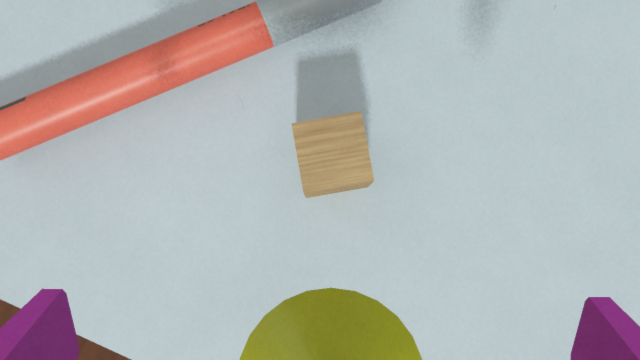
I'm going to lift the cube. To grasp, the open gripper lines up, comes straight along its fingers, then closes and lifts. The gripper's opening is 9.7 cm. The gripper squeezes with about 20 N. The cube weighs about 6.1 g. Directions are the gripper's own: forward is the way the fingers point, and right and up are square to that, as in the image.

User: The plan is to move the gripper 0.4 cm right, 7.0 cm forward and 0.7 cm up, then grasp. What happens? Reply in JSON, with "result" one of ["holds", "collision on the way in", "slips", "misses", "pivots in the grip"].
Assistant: {"result": "holds"}

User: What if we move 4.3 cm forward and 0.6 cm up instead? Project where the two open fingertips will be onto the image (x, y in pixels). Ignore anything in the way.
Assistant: (143, 195) and (508, 199)
